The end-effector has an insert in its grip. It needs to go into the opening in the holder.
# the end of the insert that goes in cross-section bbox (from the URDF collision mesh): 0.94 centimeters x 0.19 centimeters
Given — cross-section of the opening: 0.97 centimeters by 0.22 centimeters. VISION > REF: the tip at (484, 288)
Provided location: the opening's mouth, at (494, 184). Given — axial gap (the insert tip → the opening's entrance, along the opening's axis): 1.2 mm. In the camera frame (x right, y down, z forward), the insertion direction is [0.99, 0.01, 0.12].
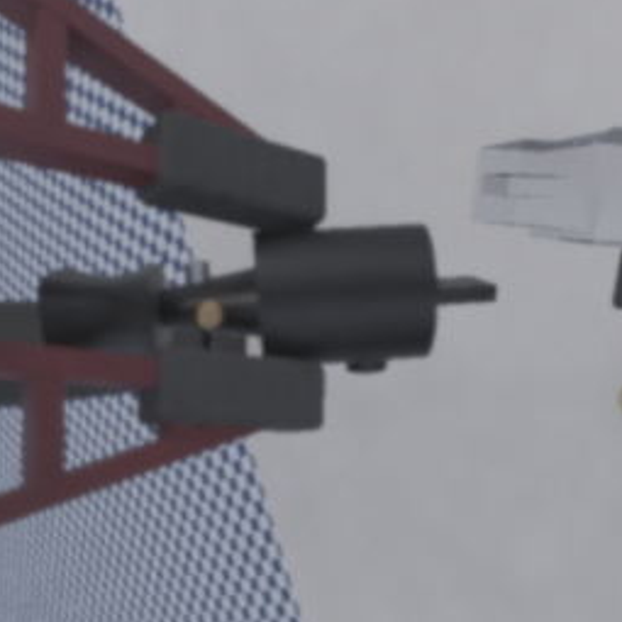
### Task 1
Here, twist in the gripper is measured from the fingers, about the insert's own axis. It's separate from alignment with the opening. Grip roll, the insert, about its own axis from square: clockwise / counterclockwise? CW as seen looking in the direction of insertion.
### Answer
Clockwise
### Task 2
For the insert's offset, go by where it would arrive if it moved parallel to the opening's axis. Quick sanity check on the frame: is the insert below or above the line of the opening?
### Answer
Below
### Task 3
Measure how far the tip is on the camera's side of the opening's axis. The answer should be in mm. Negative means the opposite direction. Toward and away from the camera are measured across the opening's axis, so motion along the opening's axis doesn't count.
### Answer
4
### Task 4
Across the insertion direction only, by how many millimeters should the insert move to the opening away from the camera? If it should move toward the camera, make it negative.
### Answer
+4 mm
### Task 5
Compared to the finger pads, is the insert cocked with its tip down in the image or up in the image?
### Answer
Up
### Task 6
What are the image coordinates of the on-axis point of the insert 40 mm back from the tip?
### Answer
(125, 309)
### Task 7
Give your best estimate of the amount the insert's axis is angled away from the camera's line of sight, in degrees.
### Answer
72.9°
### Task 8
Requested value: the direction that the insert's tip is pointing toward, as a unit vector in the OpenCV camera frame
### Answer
[0.99, -0.08, 0.08]
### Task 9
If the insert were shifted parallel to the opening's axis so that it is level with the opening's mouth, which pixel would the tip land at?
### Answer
(494, 288)
